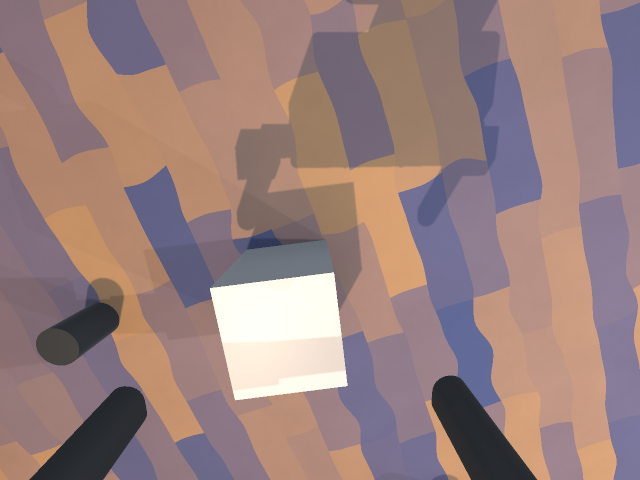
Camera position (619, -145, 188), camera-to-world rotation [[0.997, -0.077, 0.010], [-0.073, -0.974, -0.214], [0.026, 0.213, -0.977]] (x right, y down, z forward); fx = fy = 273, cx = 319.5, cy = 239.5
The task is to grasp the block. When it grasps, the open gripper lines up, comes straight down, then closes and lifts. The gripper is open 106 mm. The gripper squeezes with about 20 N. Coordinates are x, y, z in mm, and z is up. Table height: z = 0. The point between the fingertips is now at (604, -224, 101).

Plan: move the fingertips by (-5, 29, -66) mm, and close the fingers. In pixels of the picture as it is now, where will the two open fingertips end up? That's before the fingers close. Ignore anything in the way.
(195, 272) and (376, 268)

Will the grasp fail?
No

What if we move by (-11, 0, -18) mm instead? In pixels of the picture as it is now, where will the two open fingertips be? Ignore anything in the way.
(145, 373) and (388, 365)

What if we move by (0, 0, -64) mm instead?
(210, 318) and (386, 313)

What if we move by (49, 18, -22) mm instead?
(281, 318) and (519, 312)
